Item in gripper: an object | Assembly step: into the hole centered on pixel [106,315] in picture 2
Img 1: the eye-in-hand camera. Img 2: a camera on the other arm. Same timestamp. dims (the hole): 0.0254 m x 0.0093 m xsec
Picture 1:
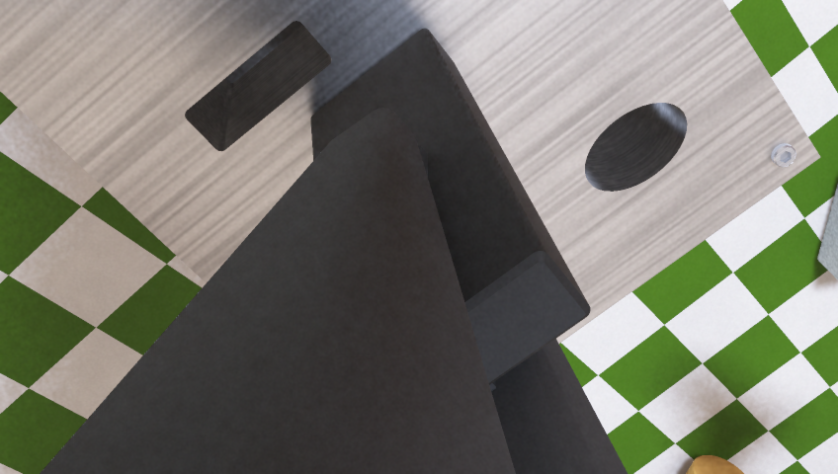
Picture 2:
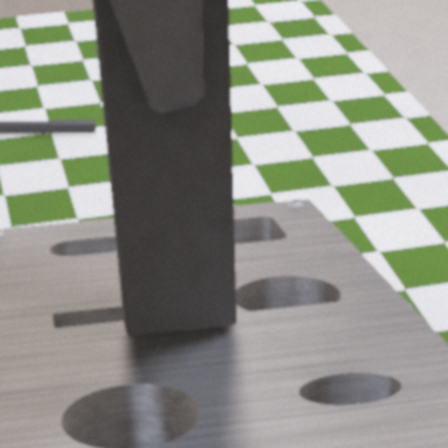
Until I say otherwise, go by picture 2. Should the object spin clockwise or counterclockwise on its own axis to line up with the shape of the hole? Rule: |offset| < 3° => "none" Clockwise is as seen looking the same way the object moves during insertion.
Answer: none
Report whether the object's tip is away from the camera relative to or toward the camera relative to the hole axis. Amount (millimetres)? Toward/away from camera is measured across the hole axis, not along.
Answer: Toward, 12.1 mm
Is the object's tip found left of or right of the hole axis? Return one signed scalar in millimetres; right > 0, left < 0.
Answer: +16.8
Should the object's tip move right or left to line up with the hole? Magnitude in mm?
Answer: Left, 16.8 mm
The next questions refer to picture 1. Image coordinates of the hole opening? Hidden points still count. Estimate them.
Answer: [257, 87]
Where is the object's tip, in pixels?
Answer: [382, 91]
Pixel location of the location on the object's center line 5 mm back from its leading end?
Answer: [385, 100]
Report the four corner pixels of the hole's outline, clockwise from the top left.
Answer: [181, 114], [297, 17], [334, 60], [220, 153]
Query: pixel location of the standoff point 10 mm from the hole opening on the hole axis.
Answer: [256, 106]
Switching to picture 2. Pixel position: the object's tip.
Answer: [179, 324]
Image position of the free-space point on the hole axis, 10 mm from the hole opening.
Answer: [102, 273]
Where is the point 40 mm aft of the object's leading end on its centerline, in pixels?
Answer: [168, 136]
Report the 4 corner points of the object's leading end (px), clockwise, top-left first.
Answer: [126, 323], [228, 313], [234, 325], [129, 336]
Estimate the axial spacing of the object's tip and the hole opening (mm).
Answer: 1.3 mm
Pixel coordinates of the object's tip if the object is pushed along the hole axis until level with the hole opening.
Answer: [180, 329]
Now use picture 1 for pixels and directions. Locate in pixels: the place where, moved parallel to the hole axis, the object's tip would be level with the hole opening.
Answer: [381, 89]
